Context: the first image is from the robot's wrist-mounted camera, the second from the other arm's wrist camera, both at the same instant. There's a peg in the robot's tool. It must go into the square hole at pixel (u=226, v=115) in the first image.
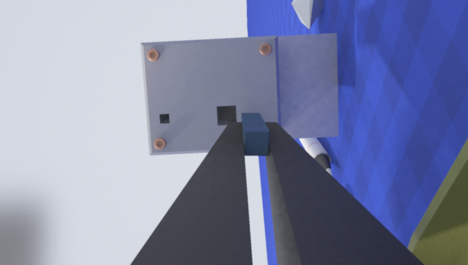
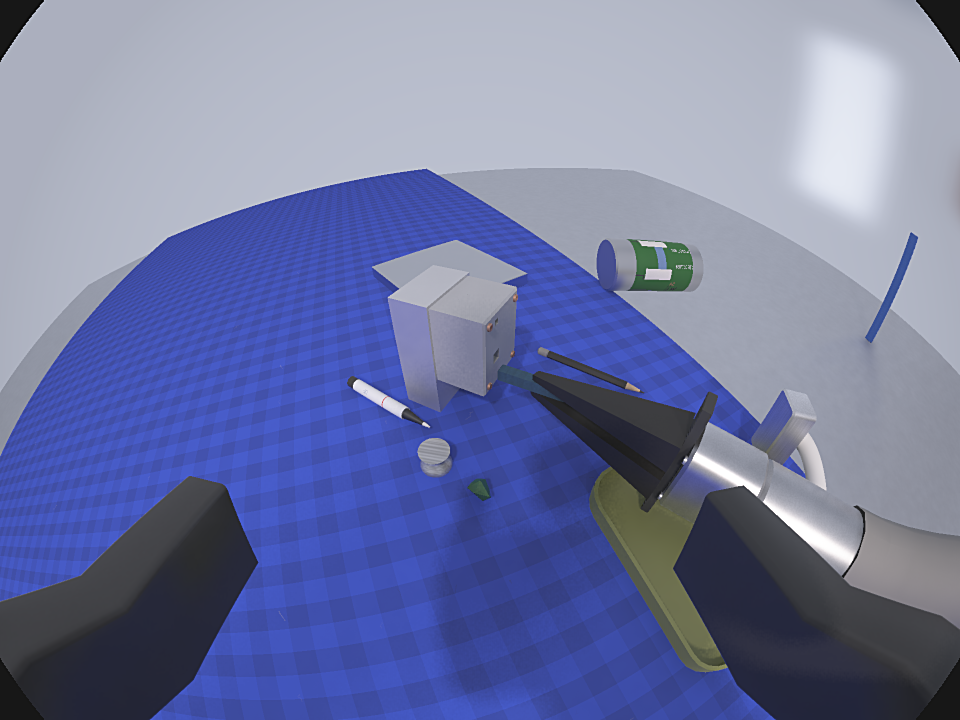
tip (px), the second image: (499, 371)
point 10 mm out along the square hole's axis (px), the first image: (226, 118)
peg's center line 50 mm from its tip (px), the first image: (256, 141)
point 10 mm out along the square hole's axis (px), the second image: (510, 360)
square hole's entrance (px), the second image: (496, 356)
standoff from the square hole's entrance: 4.2 mm
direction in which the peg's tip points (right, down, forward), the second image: [-0.89, -0.29, 0.37]

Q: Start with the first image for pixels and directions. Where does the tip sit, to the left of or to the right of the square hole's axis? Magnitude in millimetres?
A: right, 10.1 mm

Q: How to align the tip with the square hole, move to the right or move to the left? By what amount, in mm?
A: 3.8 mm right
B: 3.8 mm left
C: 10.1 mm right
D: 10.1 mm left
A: D

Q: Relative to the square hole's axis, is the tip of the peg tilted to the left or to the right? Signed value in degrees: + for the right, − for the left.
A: 0

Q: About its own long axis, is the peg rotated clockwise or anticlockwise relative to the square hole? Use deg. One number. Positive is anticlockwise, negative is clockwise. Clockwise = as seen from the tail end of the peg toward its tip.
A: -3

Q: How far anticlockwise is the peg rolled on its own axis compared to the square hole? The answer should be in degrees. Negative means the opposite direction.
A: -3

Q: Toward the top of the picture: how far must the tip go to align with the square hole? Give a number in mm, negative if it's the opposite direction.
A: 2.3

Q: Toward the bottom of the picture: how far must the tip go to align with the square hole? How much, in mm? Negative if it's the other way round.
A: -2.3
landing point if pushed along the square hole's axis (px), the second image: (494, 370)
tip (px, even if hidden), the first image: (250, 122)
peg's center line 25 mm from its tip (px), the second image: (534, 383)
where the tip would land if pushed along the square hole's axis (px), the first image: (249, 120)

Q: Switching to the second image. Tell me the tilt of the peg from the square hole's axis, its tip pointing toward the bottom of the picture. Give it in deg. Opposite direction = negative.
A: 0
